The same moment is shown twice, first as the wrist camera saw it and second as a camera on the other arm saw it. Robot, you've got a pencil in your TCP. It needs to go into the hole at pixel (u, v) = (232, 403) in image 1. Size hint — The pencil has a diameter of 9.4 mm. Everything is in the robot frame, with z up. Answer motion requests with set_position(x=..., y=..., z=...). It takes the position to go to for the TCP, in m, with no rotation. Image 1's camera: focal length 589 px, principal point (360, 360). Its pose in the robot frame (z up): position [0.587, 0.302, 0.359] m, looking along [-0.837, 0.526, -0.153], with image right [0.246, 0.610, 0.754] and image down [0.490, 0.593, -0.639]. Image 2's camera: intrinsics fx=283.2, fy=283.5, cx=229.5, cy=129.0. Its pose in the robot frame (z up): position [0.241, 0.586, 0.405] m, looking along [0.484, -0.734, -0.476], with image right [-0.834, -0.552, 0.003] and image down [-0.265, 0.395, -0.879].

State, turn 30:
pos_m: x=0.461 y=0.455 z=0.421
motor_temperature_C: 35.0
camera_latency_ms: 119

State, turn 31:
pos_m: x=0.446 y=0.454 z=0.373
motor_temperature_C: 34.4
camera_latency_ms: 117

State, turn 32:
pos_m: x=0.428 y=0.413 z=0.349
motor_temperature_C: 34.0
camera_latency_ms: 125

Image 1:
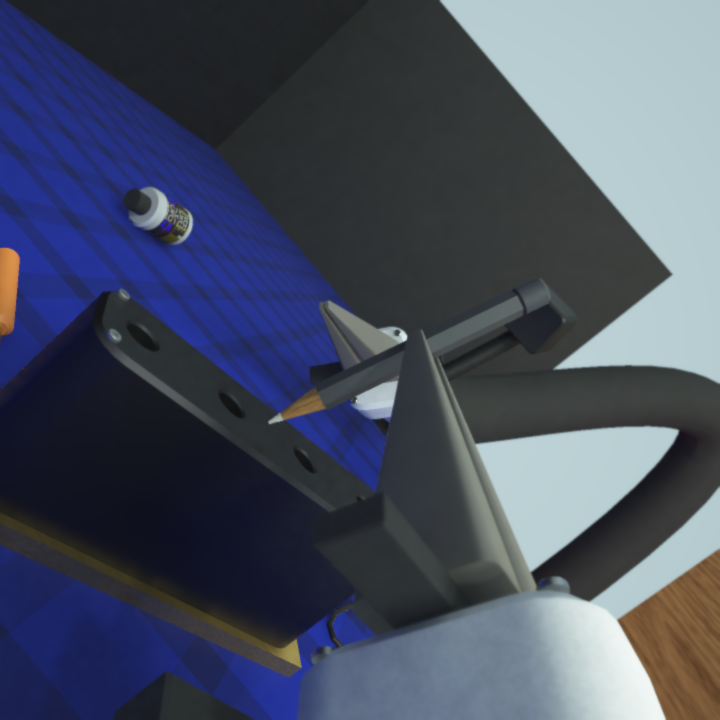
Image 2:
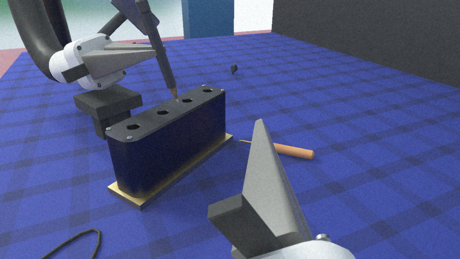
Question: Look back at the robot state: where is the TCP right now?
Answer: x=0.428 y=0.413 z=0.349
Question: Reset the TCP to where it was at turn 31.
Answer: set_position(x=0.446, y=0.454, z=0.373)
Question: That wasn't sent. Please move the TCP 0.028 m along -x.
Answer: set_position(x=0.400, y=0.413, z=0.349)
